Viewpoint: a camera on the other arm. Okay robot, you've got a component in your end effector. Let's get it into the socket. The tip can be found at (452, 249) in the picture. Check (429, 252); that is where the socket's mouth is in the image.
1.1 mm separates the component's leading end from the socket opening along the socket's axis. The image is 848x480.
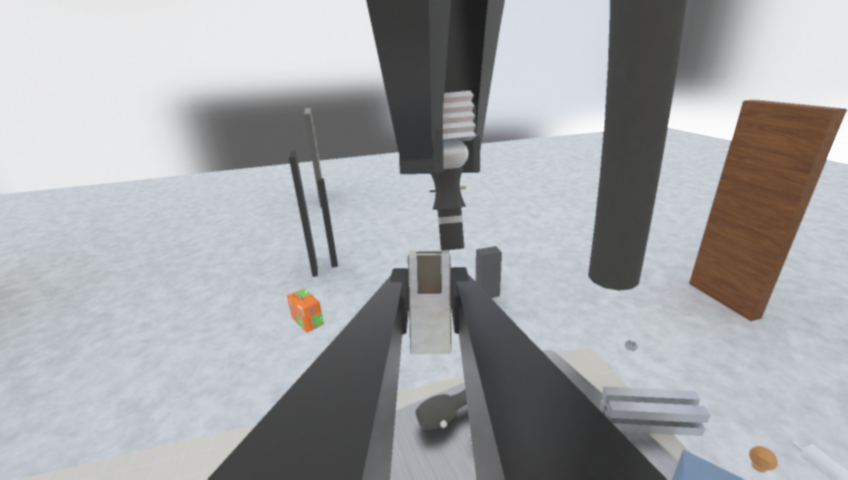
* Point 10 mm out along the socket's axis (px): (428, 229)
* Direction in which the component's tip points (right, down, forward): [0.09, 0.98, 0.16]
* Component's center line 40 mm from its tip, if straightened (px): (451, 153)
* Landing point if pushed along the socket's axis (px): (452, 251)
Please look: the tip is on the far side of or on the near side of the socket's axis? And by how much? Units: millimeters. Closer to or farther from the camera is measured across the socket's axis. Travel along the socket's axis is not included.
Far side, 1.2 mm
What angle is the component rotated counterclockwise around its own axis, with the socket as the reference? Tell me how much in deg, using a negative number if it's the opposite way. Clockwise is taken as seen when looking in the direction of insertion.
1
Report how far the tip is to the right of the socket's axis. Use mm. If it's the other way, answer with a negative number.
10.1
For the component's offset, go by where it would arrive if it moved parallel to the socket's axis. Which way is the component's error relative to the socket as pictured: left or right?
Right
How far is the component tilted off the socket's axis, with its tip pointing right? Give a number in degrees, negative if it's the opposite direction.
4
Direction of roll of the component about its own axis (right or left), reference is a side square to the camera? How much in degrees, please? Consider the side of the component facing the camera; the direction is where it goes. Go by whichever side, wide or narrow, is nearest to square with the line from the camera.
Right, 3°
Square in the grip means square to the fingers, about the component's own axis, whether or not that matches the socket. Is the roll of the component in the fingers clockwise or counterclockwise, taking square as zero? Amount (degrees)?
Counterclockwise, 32°
